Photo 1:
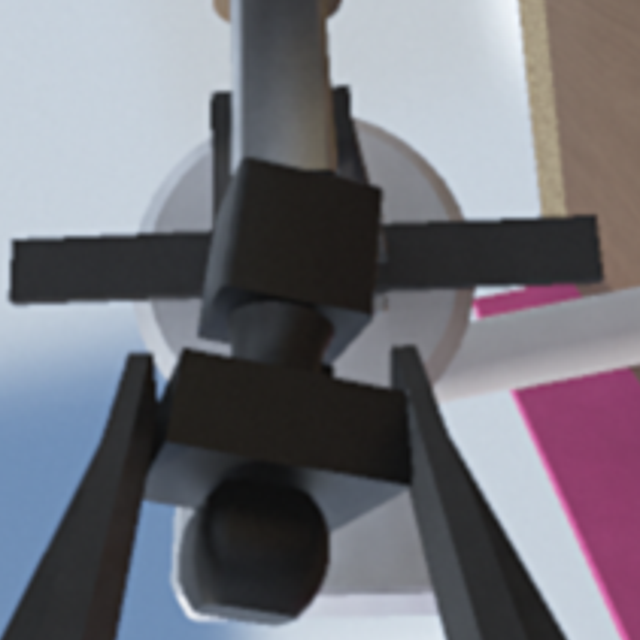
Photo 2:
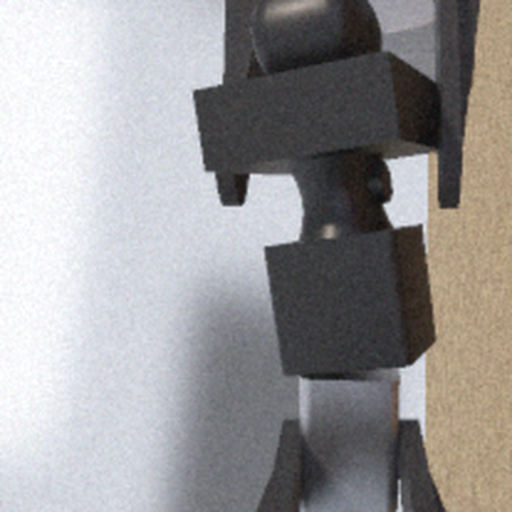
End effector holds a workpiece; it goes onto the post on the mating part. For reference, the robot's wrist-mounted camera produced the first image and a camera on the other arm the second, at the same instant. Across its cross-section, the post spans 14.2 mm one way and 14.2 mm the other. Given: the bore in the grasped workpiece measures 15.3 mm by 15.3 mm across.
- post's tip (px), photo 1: (284, 196)
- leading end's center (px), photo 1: (296, 203)
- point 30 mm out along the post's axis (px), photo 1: (292, 405)
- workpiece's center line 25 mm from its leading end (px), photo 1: (274, 375)
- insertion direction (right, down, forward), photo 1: [-0.02, -0.88, 0.47]
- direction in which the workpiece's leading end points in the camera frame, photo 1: [0.12, -0.88, 0.47]
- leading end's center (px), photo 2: (363, 358)
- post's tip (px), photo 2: (352, 370)
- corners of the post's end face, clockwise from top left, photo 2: (310, 360), (399, 362), (400, 381), (299, 379)
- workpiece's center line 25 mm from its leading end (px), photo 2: (340, 190)
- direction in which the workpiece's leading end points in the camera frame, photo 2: [0.14, 0.98, 0.12]
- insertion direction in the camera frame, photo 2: [-0.01, 0.99, 0.13]
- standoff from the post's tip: 2 mm
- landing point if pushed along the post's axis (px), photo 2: (362, 369)
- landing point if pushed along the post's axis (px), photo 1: (296, 192)
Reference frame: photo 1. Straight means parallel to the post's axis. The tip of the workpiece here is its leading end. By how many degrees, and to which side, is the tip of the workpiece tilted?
8° to the right
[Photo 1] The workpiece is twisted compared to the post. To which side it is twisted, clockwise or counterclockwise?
Clockwise
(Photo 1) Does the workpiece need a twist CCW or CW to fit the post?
It needs a 14° twist CCW.
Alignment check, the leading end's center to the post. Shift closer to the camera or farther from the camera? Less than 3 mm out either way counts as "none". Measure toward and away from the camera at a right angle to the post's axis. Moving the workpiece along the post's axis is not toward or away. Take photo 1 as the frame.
none
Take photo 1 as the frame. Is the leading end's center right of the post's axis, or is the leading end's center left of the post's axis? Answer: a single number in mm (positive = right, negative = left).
2
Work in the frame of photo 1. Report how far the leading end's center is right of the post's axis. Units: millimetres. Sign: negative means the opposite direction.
2
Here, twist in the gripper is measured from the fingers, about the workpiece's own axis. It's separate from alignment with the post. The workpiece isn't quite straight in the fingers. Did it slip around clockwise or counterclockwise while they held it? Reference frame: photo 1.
It slipped around clockwise, 14 degrees.
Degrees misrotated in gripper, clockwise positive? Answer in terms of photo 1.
+14°
